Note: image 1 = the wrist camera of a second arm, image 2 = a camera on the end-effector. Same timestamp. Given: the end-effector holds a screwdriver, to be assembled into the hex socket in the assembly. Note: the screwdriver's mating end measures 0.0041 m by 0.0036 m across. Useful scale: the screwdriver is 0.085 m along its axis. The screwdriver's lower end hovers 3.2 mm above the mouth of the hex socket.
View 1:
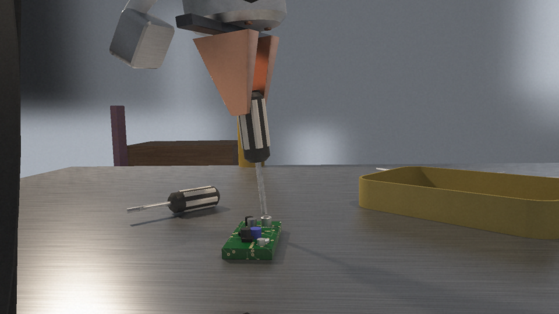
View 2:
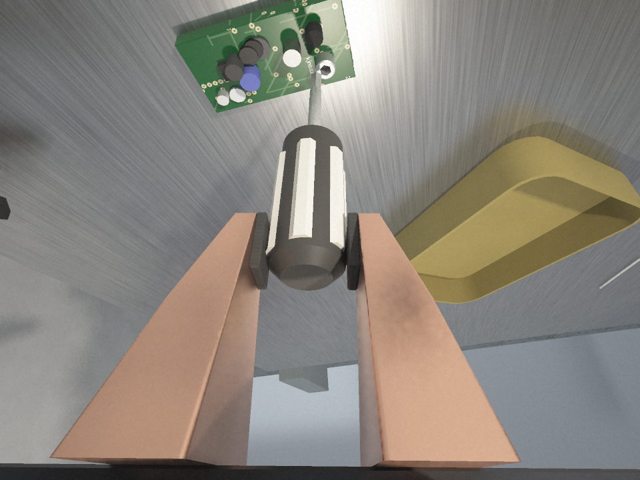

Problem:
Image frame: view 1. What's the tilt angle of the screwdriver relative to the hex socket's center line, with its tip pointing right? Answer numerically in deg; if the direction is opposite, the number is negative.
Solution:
5.8
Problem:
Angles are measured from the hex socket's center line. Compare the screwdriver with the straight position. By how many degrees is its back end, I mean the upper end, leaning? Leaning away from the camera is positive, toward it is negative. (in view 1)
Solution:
-2.7°
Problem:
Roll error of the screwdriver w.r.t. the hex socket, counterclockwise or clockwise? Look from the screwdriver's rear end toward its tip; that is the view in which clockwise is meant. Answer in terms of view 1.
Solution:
clockwise
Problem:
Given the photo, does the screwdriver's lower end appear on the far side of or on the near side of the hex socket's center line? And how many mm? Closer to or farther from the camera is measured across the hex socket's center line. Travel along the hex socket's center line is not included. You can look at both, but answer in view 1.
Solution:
near side, 3 mm
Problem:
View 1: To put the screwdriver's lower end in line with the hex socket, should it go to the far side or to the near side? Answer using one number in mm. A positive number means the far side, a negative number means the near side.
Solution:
3
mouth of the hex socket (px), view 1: x=266, y=216
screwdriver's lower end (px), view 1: x=264, y=213
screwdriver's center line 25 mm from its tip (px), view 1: x=260, y=179
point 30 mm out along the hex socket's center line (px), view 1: x=265, y=175
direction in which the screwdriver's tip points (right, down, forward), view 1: [0.12, 0.98, 0.16]
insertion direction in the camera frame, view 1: [0.02, 0.99, 0.11]
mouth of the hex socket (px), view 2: x=325, y=70
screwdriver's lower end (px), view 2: x=316, y=76
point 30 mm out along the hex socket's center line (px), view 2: x=331, y=125
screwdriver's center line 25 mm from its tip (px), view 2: x=314, y=117
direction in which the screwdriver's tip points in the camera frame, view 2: [0.01, -0.81, 0.58]
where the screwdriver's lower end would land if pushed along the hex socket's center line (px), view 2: x=315, y=71
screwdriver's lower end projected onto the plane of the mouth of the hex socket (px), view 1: x=264, y=218
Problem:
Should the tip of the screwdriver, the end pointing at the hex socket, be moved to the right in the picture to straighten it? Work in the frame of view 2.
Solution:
No
